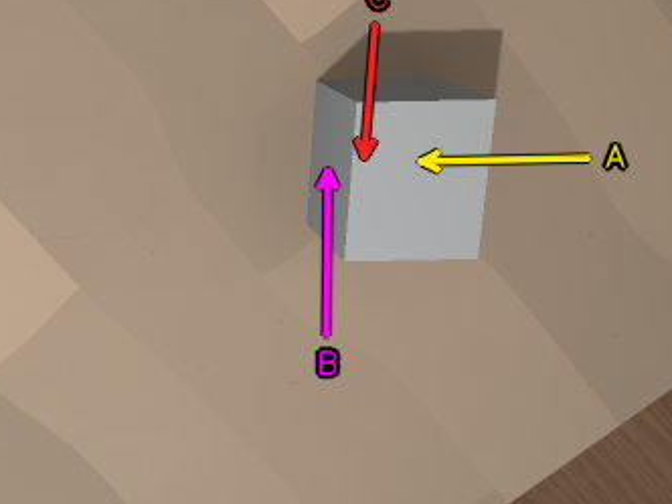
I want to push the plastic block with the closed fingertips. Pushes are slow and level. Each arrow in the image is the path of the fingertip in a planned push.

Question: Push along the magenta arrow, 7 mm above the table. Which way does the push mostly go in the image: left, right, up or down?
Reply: up

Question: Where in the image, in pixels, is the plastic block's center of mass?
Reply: (393, 166)

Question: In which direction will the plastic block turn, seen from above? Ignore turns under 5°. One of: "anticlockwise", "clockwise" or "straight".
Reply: clockwise
